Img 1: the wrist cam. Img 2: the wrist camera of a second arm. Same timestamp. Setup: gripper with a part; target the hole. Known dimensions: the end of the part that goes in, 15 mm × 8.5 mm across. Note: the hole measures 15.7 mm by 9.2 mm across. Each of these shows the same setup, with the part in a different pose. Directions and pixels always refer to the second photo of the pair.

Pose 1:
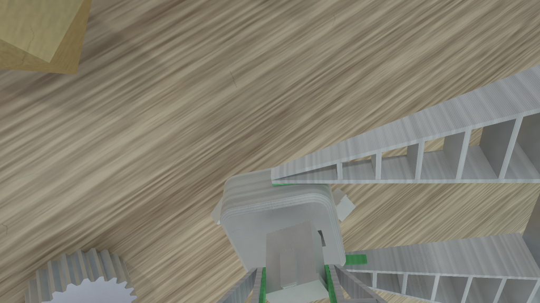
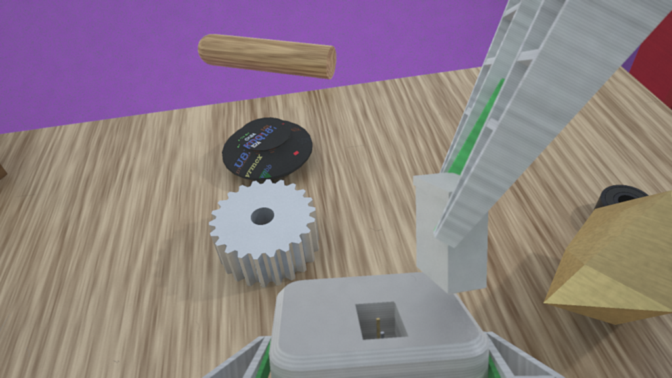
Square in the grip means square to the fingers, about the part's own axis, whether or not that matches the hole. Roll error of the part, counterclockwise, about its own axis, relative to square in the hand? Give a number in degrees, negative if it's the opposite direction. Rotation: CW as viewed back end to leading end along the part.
22
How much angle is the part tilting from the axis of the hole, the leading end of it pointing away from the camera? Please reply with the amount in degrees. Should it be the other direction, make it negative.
0
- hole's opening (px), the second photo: (379, 319)

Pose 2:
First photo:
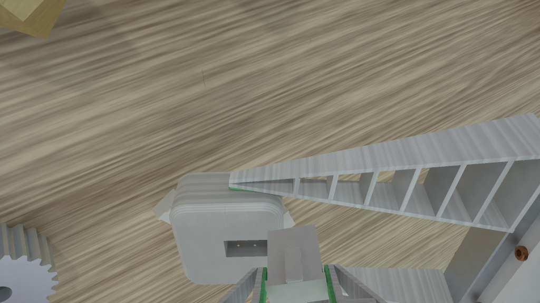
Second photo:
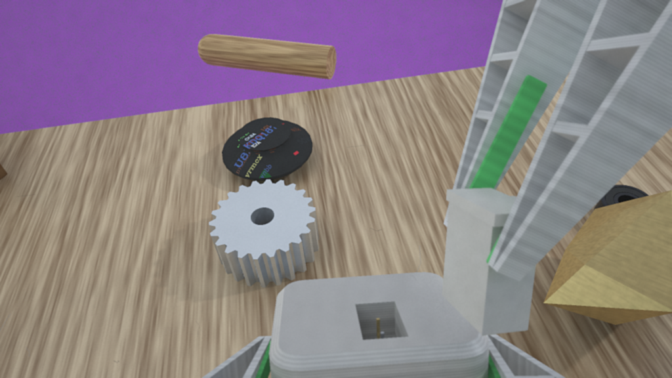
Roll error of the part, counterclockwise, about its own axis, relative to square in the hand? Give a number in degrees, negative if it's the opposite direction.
7
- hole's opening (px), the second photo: (379, 319)

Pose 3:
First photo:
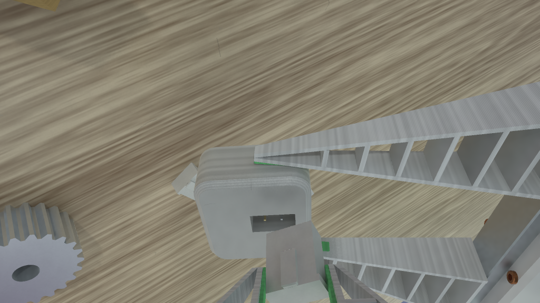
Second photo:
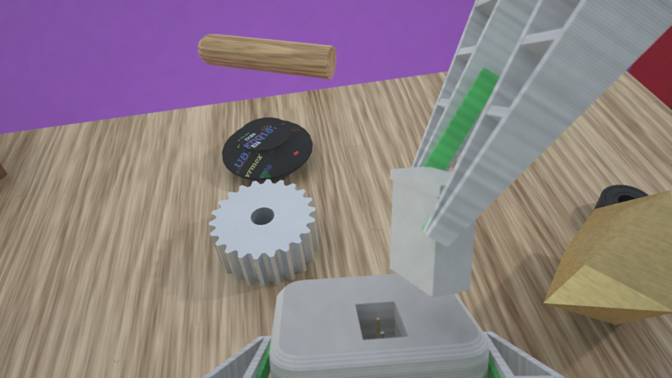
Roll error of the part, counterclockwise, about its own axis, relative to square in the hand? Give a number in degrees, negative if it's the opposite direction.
21
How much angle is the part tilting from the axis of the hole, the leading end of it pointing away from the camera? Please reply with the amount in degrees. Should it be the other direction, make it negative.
-1
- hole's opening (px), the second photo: (379, 319)

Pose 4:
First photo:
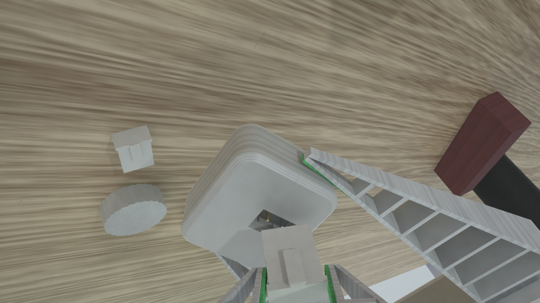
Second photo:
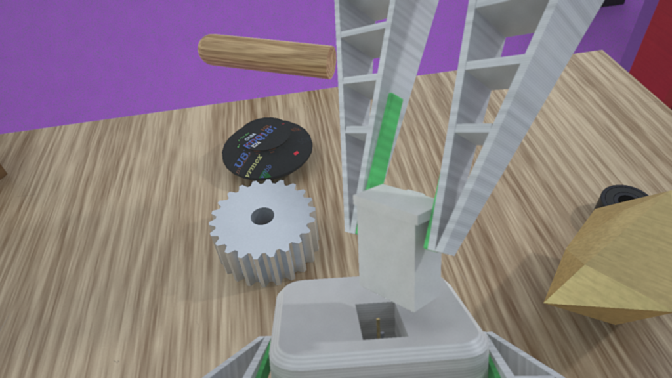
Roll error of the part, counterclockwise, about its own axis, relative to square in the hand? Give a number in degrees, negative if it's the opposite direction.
0
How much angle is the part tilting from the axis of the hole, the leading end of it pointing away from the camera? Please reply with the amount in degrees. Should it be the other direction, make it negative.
6
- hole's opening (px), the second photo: (379, 319)

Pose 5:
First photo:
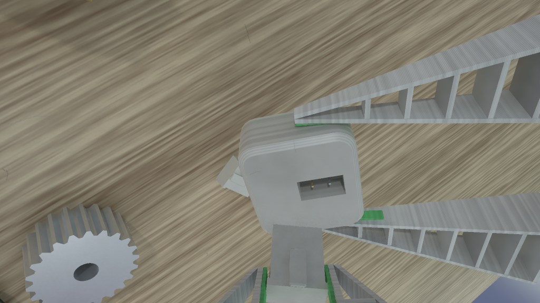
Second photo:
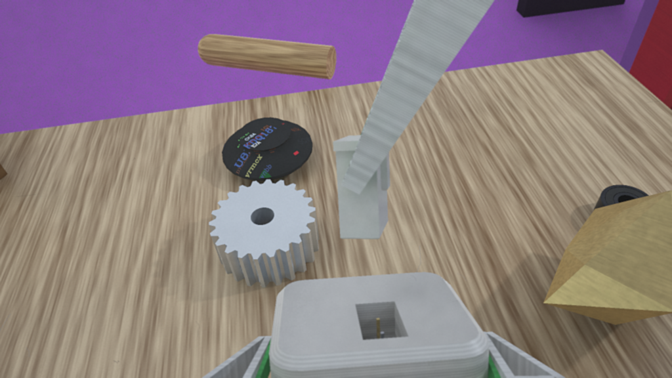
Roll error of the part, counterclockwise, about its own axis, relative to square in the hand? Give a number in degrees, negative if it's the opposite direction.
-8
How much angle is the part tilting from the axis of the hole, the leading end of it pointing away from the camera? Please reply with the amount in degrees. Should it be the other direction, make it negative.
-3
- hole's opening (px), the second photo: (379, 319)
